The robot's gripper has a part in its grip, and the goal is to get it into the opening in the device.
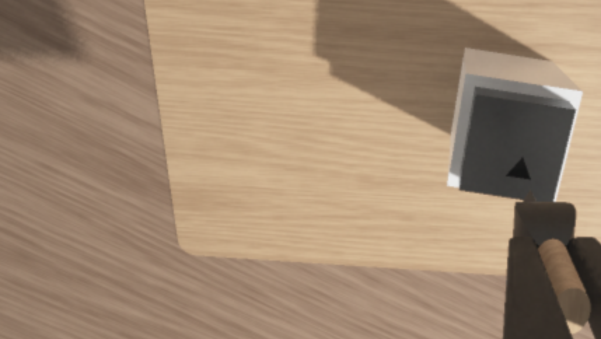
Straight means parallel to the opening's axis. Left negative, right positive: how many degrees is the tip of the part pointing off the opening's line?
-2°

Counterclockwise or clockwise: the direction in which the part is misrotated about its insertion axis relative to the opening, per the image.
counterclockwise

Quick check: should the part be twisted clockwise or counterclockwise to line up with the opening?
clockwise

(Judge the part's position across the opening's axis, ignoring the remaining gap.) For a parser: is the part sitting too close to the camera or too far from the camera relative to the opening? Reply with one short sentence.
It is too close to the camera.

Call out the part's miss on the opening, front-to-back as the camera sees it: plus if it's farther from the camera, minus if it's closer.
-4 mm

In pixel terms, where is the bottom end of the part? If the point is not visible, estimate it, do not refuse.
(529, 204)

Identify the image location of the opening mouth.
(519, 170)

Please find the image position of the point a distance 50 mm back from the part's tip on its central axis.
(567, 302)

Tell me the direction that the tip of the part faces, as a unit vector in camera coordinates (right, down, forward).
[0.00, -0.40, 0.92]

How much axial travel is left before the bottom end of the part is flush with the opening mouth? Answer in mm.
40 mm

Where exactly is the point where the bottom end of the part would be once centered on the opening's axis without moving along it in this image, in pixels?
(532, 217)

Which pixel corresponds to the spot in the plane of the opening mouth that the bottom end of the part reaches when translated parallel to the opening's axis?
(516, 160)

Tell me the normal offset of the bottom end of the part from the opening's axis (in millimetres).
4 mm
